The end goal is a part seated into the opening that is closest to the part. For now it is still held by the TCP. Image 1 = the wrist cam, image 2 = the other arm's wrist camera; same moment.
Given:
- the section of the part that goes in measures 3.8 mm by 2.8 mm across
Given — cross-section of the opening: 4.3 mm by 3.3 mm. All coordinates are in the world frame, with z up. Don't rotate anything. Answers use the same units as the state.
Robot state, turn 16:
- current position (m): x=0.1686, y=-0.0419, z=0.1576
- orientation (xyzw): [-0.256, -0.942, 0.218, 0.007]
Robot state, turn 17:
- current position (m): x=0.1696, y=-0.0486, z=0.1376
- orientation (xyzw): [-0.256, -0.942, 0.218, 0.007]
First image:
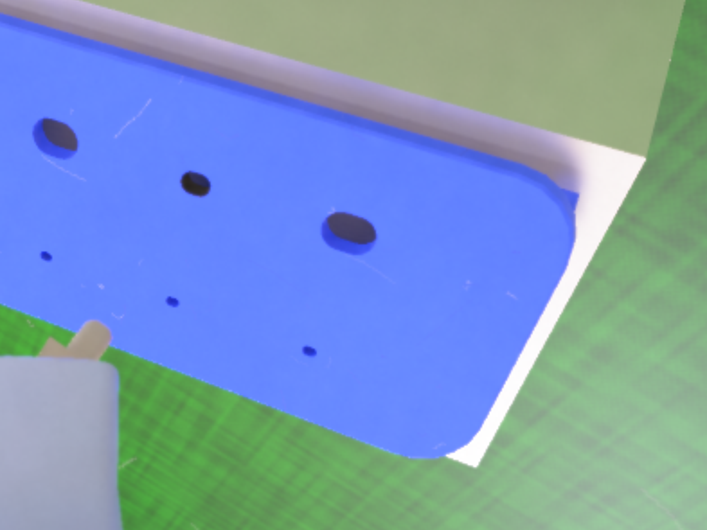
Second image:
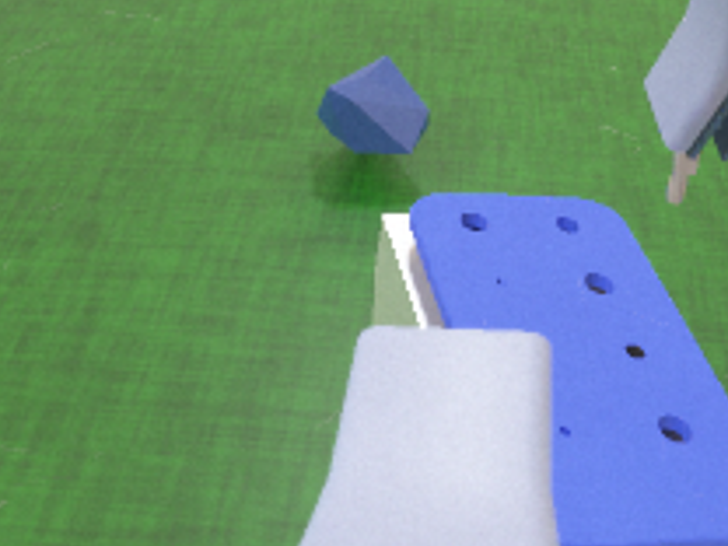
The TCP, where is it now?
x=0.1696, y=-0.0486, z=0.1376
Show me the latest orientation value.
[-0.256, -0.942, 0.218, 0.007]
